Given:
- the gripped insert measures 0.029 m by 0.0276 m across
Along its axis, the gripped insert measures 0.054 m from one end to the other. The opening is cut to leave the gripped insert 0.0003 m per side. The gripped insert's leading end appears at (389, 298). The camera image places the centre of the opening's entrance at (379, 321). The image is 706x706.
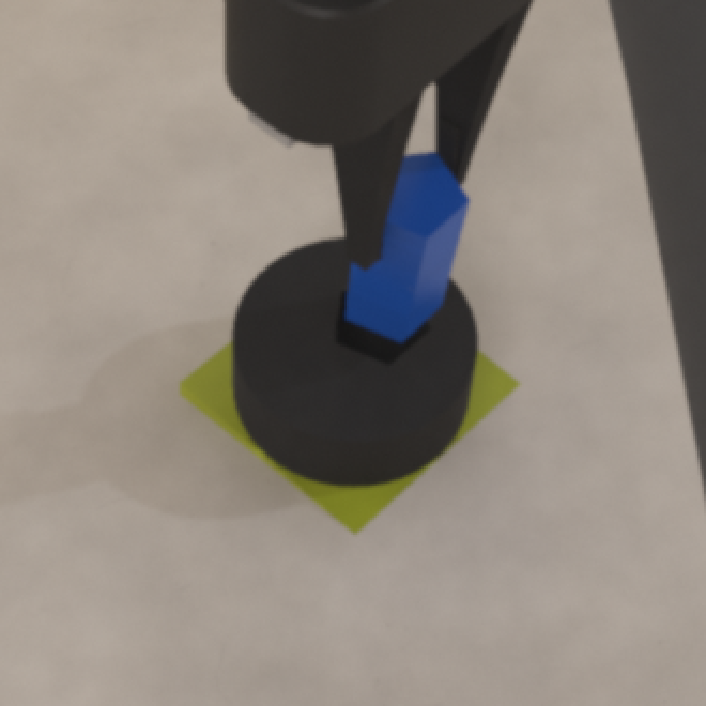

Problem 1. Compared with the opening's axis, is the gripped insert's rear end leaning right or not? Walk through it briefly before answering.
Tip at (389, 298)
50 mm back along its center line: (412, 201)
If it were straight, that would be at (401, 193)
The difference has a component of 11.8 px right
At about 3.69 px/mm, that's 11.8 / 3.69 = 3.2 mm
Its rear end leans asin(3.2 / 50) = 4° that way, so its tip points left
Final answer: yes

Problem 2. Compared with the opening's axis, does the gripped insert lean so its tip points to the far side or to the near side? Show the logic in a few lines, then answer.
If it were straight, the gripped insert would be seen about 35° from end-on
It's seen about 33° from end-on
Its rear end leans 35 - 33 = 2° to the near side, so its tip points to the far side
Final answer: far side

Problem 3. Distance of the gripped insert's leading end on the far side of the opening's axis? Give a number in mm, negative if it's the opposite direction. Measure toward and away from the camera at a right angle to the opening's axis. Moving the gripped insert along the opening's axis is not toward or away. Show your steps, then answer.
Tip at (389, 298), opening at (379, 321)
Gap along the axis ≈ 12.8 mm
Pushed straight in, it lands at (387, 323)
Its miss has a component of 0.8 px to the near side
Scale that way ≈ 2.78 px/mm
Offset = 0.8 / 2.78 = 0.3 mm
Final answer: -0.3

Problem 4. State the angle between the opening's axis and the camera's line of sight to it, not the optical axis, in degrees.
34°

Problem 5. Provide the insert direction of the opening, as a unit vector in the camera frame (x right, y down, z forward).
[-0.08, 0.59, 0.80]

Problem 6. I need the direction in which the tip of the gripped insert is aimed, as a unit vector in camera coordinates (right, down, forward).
[-0.14, 0.55, 0.82]
